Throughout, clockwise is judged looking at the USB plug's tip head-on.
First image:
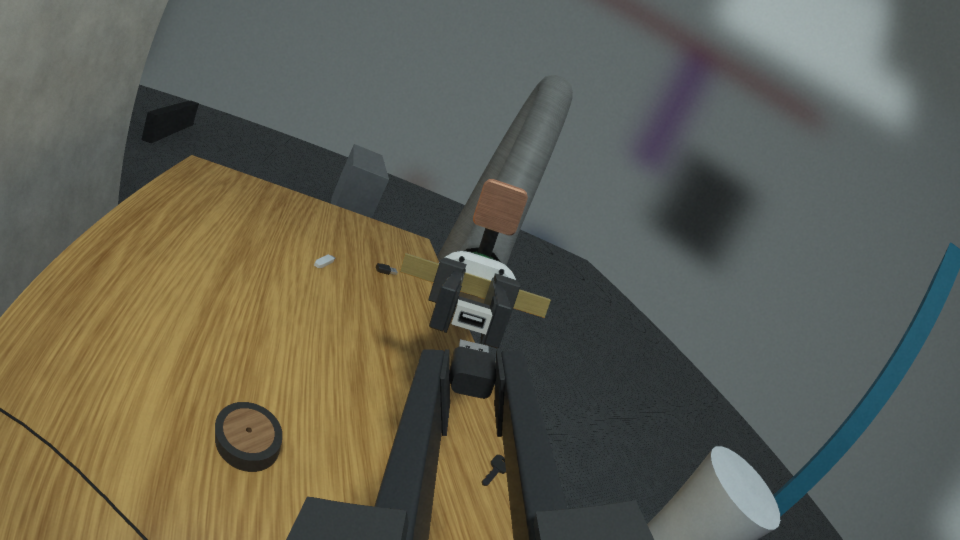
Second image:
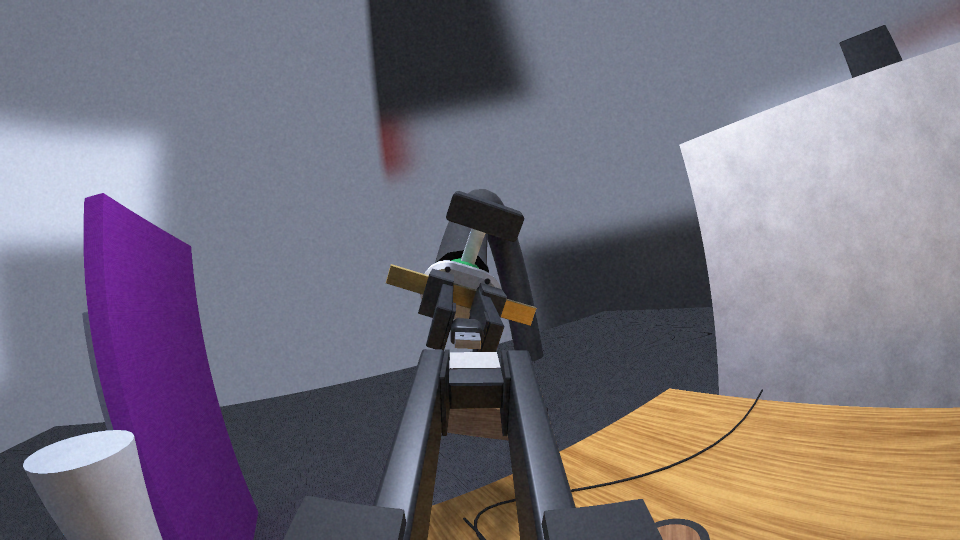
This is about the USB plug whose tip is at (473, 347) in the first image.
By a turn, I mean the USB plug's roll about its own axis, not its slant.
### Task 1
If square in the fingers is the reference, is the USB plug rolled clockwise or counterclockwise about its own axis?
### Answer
Counterclockwise
